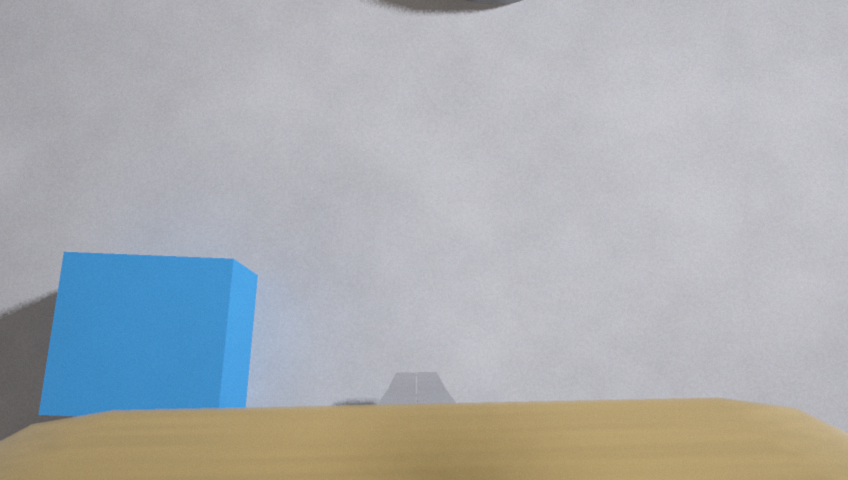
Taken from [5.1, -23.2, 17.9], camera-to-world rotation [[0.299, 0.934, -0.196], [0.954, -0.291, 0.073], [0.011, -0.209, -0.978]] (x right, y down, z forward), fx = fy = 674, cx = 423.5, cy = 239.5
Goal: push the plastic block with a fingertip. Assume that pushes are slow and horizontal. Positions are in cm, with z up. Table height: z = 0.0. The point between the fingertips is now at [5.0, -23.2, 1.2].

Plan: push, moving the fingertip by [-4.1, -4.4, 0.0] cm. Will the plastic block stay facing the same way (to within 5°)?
No

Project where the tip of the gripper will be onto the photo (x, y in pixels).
[200, 271]

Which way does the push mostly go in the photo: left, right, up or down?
left

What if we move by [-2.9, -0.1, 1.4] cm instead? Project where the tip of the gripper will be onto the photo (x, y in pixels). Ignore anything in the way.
[373, 260]

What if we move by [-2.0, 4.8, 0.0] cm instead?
[574, 246]
